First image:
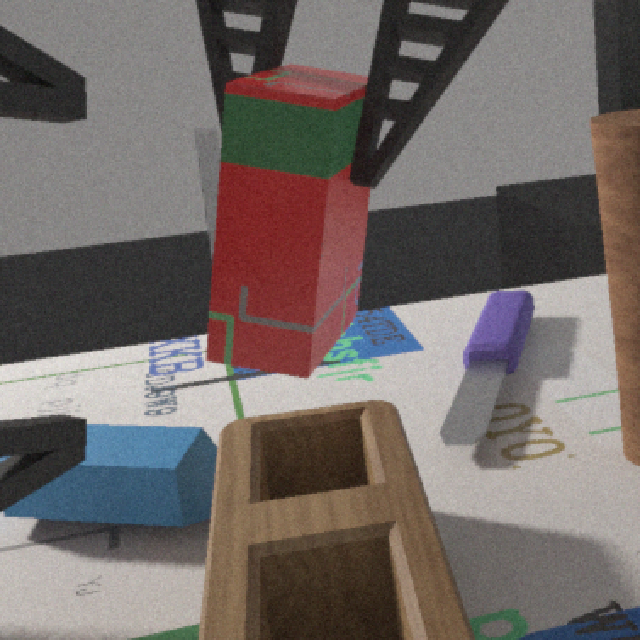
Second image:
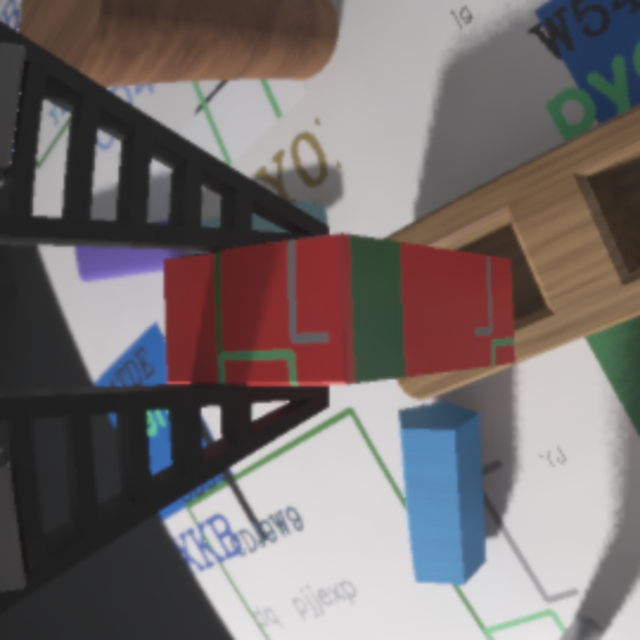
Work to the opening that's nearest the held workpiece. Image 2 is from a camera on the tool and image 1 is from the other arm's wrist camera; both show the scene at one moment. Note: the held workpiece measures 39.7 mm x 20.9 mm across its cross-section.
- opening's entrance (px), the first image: [313, 450]
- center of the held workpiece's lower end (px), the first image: [286, 338]
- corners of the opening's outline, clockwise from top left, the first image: [259, 424], [359, 410], [376, 480], [258, 498]
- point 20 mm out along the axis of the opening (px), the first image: [303, 368]
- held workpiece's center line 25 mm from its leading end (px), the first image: [297, 226]
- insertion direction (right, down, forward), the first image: [0.07, 0.97, 0.24]
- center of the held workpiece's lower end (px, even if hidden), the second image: [429, 316]
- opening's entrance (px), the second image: [454, 295]
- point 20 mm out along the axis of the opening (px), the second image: [412, 311]
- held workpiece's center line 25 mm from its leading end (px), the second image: [359, 315]
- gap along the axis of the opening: 30.7 mm
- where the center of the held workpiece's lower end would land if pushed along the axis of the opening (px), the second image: [493, 289]
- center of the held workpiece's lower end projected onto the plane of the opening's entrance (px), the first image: [303, 470]
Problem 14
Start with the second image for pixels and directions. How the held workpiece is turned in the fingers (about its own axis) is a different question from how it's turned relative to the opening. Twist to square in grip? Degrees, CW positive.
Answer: +3°
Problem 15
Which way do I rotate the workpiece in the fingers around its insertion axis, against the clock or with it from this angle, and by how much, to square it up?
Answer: With the clock, 3°
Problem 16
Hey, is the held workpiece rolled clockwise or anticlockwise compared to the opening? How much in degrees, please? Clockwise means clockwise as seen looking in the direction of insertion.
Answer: clockwise, 18°
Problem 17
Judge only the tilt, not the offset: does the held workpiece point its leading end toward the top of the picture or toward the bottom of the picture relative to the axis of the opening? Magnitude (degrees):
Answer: down, 12°
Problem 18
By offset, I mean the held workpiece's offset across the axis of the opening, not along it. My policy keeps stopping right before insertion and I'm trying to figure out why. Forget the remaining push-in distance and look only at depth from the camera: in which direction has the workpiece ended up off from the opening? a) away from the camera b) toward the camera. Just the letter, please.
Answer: b
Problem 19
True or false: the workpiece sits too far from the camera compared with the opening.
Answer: False
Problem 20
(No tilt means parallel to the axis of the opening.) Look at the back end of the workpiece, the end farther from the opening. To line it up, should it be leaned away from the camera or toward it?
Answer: Away
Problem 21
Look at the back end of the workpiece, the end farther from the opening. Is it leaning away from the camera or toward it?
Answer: Toward it
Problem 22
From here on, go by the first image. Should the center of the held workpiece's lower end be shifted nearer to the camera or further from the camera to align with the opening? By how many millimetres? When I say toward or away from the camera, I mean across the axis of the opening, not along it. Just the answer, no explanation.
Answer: further, 10.9 mm
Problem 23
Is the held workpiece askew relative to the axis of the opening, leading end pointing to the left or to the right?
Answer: left
